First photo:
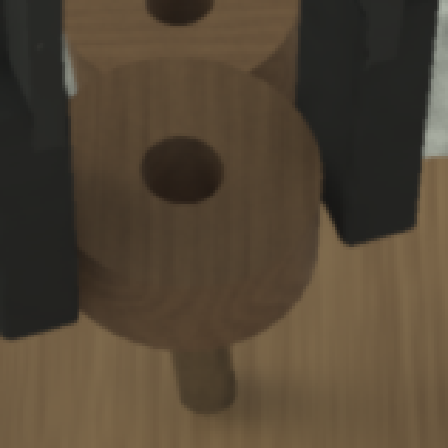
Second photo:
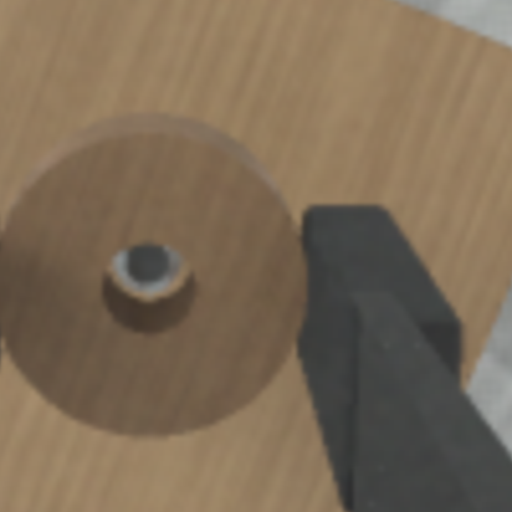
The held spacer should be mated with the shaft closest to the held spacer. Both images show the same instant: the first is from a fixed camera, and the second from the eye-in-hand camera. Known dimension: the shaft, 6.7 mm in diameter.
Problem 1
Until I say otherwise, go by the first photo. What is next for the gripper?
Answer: Tilt the held spacer's back end 6 deg to the left and 5 deg away from the viewer, pivoting on its leading end. Move the held spacer 0.9 mm toward the viewer. Then guide it straight on.
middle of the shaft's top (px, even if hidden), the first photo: (183, 256)
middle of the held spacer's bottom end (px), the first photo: (182, 238)
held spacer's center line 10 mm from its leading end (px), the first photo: (182, 181)
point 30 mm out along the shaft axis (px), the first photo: (149, 63)
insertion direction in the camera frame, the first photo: [-0.02, 0.45, 0.89]
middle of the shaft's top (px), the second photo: (146, 262)
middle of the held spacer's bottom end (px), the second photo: (149, 256)
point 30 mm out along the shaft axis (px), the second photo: (116, 318)
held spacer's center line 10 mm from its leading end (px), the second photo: (149, 284)
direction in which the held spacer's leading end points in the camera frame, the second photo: [-0.03, -0.26, 0.97]
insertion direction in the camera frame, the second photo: [0.05, -0.16, 0.99]
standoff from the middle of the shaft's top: 2.0 mm
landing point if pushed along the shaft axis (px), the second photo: (150, 254)
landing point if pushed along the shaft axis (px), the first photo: (184, 249)
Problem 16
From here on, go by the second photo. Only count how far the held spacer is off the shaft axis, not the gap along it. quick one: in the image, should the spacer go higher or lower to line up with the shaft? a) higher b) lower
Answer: b
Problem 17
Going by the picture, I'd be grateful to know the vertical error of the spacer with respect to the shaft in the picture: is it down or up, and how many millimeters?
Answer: Up, 0.8 mm
